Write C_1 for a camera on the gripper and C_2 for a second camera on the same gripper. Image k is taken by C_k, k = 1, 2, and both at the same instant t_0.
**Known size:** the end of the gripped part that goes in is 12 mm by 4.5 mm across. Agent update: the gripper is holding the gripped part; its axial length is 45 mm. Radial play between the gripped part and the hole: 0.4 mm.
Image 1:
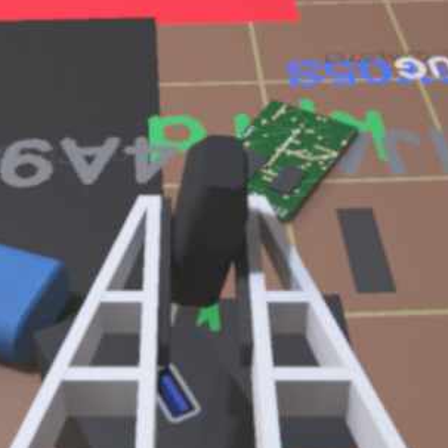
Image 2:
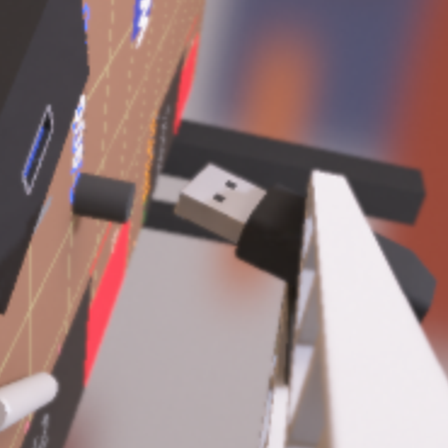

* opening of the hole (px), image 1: (171, 392)
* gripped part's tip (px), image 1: (183, 300)
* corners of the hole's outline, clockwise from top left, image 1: (146, 374), (168, 365), (196, 410), (173, 419)
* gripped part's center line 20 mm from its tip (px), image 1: (199, 246)
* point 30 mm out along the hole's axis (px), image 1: (169, 289)
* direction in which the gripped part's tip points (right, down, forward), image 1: [-0.13, 0.51, 0.85]
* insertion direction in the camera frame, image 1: [0.00, 0.73, 0.68]
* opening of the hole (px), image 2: (38, 149)
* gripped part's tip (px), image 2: (191, 187)
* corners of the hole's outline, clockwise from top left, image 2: (48, 108), (51, 127), (28, 190), (23, 173)
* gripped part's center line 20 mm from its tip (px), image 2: (296, 238)
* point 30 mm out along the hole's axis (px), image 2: (221, 186)
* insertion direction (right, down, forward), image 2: [-0.97, -0.19, -0.15]
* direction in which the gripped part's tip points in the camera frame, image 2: [-0.90, -0.44, 0.02]
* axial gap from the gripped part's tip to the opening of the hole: 25.0 mm
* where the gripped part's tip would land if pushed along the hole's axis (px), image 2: (42, 157)
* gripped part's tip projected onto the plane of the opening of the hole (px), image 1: (183, 383)
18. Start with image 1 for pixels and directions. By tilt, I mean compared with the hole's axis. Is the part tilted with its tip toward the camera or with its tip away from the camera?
It's tilted 16° with its tip away from the camera.
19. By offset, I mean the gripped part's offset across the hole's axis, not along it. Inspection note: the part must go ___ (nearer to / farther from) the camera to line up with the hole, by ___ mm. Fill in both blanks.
Nearer to, 2.1 mm
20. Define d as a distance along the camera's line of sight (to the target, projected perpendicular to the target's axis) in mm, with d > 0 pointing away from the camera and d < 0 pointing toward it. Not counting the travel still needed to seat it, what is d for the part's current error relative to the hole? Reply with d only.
2.1
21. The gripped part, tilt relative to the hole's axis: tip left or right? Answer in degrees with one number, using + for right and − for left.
-7
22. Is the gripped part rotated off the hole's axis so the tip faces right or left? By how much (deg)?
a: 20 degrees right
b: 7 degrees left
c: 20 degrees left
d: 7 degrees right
b
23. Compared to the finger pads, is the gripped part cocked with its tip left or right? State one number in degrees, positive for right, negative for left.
-7
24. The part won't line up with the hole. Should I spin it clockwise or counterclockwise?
Spin it 27° counterclockwise.
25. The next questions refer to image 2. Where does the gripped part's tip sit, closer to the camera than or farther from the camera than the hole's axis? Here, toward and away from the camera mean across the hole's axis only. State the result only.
farther
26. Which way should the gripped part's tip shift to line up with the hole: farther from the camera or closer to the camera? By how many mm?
3.1 mm closer
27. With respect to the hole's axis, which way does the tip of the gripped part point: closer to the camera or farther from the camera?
farther
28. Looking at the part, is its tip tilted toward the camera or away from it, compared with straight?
away
